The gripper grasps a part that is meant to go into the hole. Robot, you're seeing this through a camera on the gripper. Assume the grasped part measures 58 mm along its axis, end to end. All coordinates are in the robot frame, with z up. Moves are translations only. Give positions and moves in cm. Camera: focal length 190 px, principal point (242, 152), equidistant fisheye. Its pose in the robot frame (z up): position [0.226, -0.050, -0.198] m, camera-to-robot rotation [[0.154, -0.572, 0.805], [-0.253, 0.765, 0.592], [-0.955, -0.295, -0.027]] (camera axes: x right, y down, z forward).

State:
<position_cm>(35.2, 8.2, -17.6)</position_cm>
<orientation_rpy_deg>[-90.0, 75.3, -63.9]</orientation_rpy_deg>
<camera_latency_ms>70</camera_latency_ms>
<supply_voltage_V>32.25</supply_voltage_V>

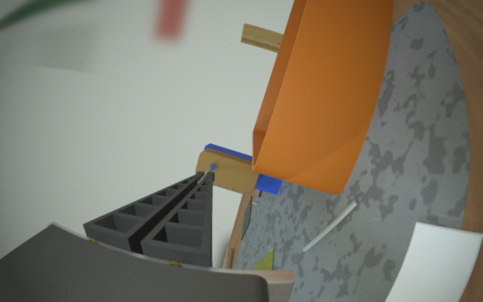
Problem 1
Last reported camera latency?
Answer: 70 ms

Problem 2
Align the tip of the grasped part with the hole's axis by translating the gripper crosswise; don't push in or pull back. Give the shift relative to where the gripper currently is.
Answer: (0.0, 0.1, 0.0)

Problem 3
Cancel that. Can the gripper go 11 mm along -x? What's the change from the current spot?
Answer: (-1.1, 0.0, 0.0)
